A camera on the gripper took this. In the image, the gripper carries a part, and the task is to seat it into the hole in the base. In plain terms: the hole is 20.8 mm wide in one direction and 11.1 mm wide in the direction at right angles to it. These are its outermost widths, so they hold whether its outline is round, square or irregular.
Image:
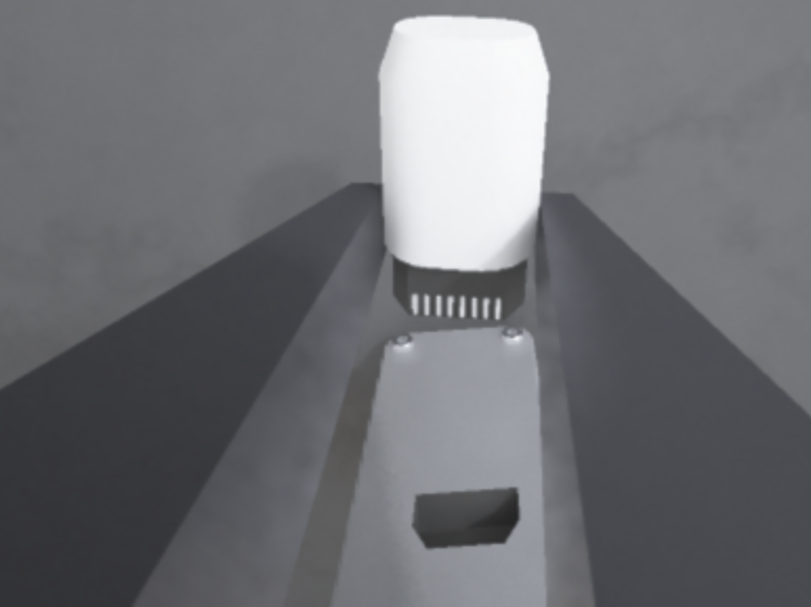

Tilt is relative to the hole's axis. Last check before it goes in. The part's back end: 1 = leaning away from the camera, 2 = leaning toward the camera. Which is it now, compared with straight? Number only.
2
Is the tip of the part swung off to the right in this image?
No.
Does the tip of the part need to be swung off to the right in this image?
Yes.
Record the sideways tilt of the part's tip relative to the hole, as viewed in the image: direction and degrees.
Left, 5°
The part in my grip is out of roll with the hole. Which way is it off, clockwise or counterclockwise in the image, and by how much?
Clockwise, by 4°.
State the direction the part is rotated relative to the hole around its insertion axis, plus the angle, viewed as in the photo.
clockwise, 4°
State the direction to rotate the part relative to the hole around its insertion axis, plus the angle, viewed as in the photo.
counterclockwise, 4°
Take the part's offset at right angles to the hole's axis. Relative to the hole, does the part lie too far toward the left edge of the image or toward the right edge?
It lies too far toward the right edge.
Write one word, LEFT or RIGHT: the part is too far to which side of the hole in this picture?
RIGHT
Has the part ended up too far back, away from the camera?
No
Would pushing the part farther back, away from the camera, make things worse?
No
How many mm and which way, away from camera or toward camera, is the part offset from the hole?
4.7 mm toward the camera.
